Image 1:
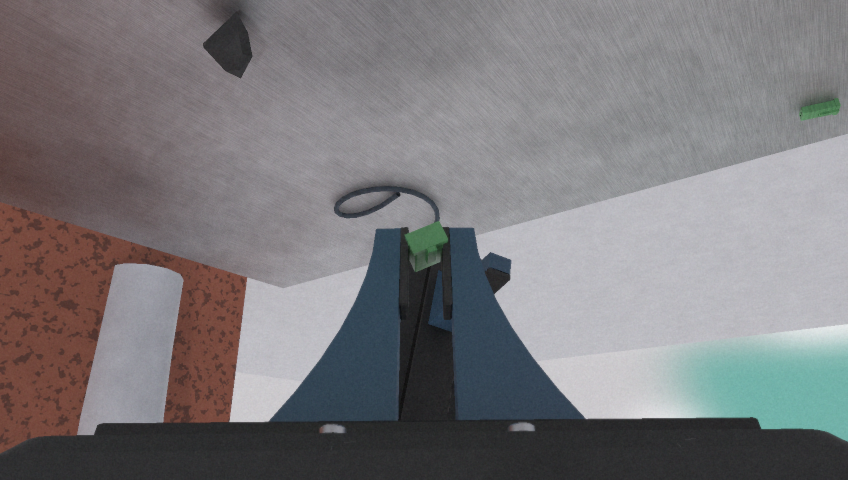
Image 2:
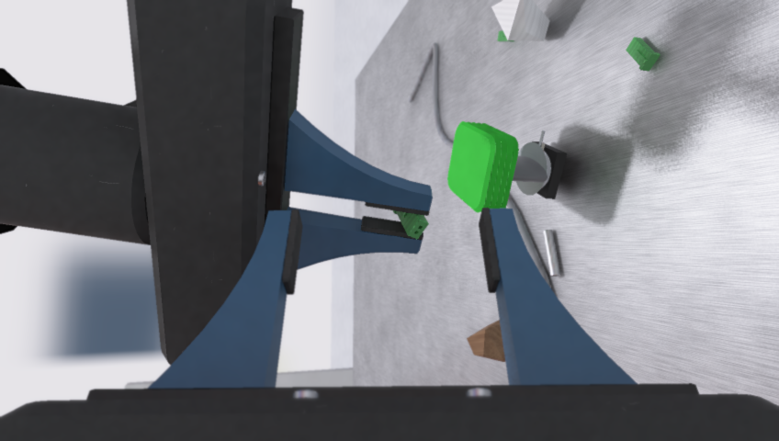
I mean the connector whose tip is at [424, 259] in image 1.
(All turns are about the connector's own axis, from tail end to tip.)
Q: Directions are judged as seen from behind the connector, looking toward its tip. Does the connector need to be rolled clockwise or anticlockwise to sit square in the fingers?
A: clockwise
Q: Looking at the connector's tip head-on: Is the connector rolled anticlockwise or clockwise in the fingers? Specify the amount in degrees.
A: clockwise, 23.6°
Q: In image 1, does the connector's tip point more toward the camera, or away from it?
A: away
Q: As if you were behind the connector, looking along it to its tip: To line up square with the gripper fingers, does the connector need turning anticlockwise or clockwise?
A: clockwise
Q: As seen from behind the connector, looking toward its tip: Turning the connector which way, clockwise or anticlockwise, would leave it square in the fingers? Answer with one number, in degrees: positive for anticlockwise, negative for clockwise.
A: -23.6
